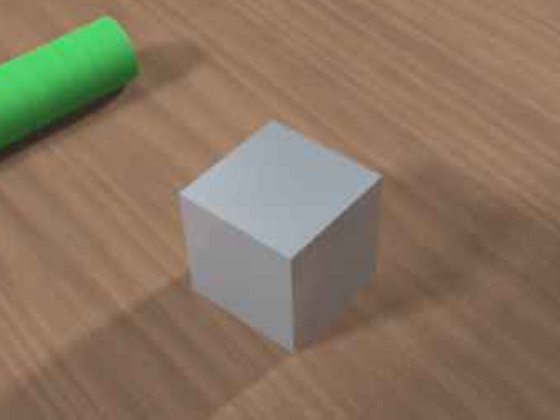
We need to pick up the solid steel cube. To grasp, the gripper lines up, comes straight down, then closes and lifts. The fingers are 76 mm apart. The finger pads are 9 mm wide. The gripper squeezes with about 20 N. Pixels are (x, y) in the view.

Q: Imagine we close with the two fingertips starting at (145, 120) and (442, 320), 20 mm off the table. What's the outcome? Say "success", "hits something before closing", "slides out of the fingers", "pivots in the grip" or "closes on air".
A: success
